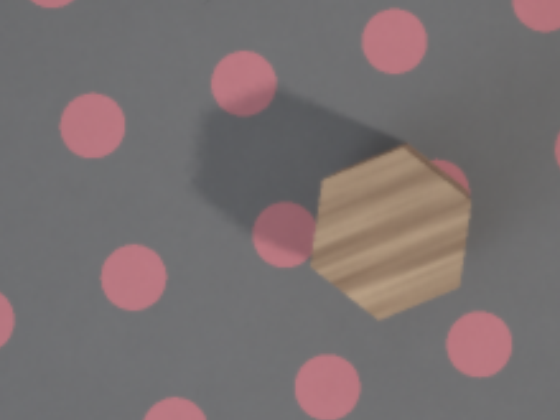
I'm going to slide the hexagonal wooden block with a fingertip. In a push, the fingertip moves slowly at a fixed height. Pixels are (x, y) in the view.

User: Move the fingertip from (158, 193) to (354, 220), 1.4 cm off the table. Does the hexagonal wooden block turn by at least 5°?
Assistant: No.
